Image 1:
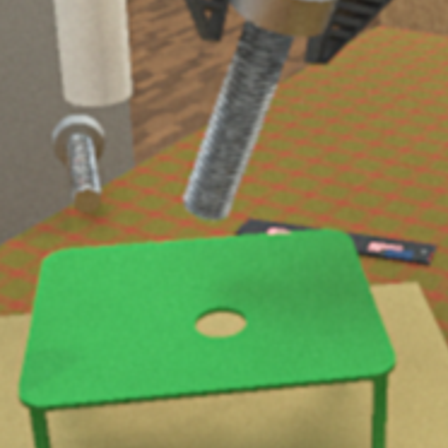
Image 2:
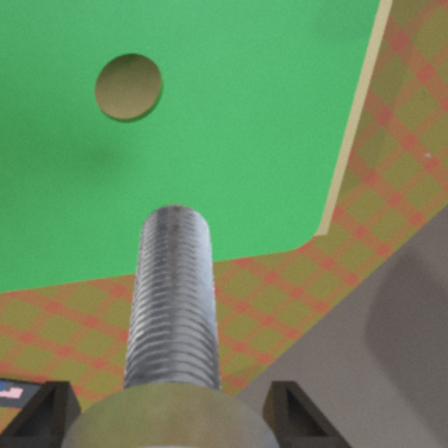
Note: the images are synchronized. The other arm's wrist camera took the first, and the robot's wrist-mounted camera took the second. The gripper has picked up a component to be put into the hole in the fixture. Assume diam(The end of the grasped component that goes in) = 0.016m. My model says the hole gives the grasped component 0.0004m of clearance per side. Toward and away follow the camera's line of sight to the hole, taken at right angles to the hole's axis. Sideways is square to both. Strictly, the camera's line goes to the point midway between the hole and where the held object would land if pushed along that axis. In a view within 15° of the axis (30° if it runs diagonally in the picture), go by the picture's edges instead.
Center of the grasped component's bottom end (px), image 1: (205, 206)
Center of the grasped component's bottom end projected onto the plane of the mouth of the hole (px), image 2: (137, 157)
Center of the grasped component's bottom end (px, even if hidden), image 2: (174, 235)
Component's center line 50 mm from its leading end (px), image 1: (250, 82)
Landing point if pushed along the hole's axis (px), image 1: (210, 292)
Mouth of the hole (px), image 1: (220, 321)
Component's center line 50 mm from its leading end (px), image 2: (172, 361)
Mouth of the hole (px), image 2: (129, 89)
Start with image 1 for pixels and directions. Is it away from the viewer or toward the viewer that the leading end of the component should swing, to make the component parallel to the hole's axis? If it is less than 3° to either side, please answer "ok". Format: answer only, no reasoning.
Toward
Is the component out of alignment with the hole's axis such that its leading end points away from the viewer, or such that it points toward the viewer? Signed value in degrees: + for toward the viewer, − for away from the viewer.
-12
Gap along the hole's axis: 33 mm
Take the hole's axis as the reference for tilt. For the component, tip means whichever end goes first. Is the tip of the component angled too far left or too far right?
Too far left
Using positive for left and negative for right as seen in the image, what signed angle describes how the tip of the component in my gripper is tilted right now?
18°
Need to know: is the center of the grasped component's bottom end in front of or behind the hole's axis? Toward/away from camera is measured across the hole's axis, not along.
Behind
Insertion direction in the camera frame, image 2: [-0.30, -0.73, 0.62]
